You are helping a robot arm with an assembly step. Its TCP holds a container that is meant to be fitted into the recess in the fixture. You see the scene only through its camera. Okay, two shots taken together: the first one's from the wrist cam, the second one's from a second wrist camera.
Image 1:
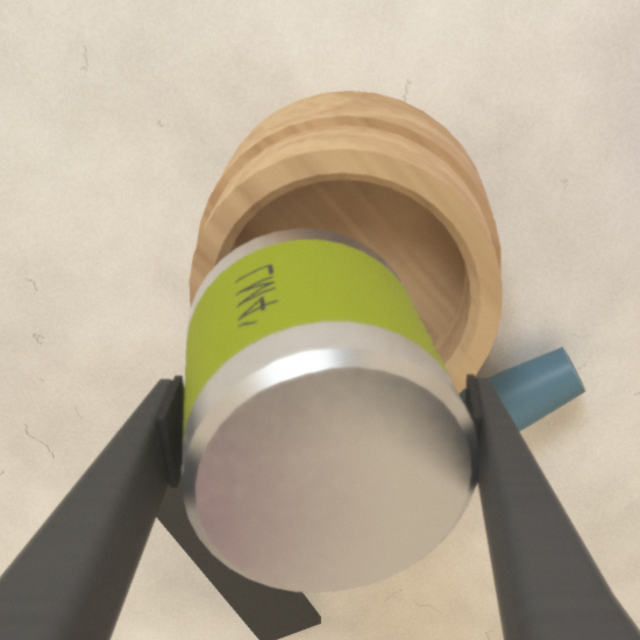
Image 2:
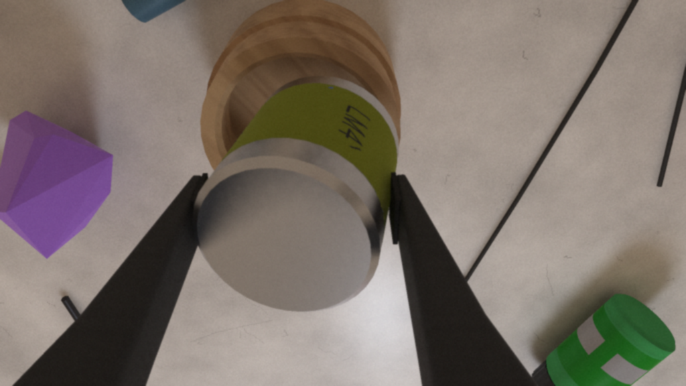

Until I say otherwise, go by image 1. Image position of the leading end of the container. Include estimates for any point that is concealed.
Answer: [302, 333]
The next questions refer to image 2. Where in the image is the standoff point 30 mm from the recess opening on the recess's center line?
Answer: [295, 181]
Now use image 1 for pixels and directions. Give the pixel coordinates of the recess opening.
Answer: [346, 306]
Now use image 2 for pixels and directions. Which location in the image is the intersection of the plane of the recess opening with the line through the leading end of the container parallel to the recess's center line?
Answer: [327, 131]
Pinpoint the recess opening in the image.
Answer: [301, 136]
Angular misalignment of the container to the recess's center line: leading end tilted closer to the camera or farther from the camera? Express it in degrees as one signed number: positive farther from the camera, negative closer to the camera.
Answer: -1.5
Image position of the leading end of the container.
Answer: [327, 143]
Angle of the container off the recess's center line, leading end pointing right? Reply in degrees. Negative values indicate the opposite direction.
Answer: +10.3
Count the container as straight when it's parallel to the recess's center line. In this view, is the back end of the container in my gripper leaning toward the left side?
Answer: Yes
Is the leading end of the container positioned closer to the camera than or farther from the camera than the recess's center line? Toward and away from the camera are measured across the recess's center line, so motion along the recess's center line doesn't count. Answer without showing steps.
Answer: Closer
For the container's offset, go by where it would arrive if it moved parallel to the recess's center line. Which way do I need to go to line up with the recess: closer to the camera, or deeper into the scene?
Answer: Deeper into the scene.
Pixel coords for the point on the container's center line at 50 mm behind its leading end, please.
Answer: [288, 232]
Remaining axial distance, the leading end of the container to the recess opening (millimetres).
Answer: 9 mm
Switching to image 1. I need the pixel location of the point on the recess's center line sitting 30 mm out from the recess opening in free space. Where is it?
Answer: [340, 373]
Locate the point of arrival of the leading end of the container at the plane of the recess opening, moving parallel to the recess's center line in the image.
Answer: [305, 314]
